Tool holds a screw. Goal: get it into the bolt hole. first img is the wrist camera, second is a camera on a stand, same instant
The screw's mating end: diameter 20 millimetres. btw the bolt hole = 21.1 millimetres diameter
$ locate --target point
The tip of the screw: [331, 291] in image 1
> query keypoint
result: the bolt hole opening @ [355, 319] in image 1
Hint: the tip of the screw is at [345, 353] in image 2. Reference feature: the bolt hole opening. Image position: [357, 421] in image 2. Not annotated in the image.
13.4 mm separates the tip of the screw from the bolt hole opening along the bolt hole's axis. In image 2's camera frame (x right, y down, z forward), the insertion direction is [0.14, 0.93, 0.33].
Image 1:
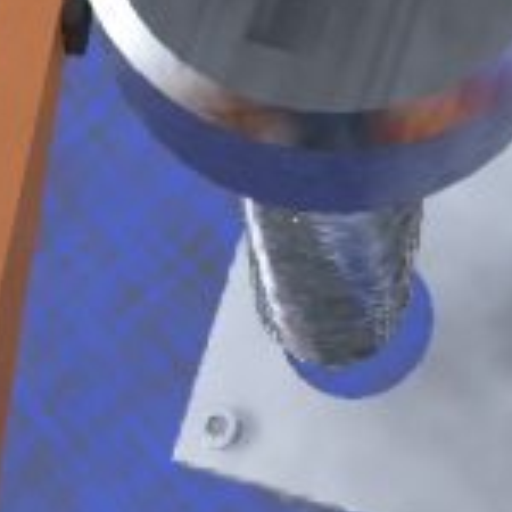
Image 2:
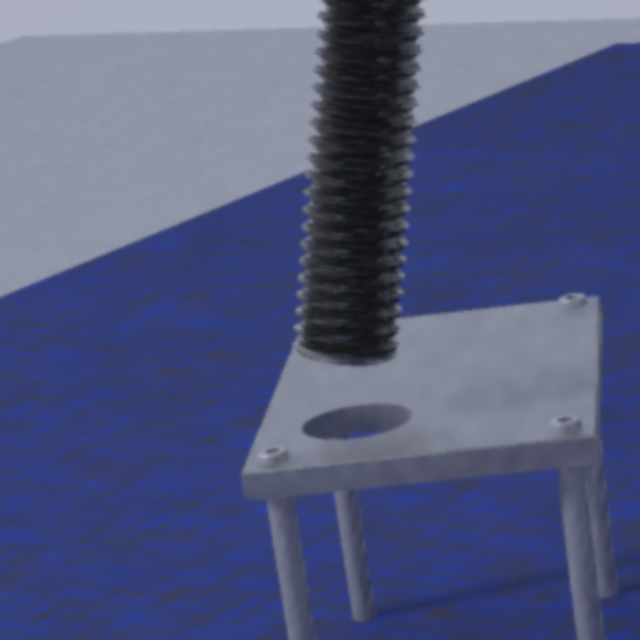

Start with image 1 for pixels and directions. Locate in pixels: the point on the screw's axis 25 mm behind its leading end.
[332, 233]
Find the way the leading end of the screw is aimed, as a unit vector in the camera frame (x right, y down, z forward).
[0.02, 0.45, 0.89]
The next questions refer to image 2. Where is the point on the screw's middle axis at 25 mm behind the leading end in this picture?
[355, 220]
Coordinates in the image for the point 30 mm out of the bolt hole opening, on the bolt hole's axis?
[334, 266]
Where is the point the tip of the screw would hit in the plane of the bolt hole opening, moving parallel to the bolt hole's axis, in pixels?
[355, 421]
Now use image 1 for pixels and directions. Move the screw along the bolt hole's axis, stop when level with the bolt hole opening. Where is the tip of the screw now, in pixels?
[353, 319]
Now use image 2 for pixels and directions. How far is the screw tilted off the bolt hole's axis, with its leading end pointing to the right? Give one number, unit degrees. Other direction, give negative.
-12
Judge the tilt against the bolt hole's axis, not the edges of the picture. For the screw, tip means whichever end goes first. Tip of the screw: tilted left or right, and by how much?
Left by 12°
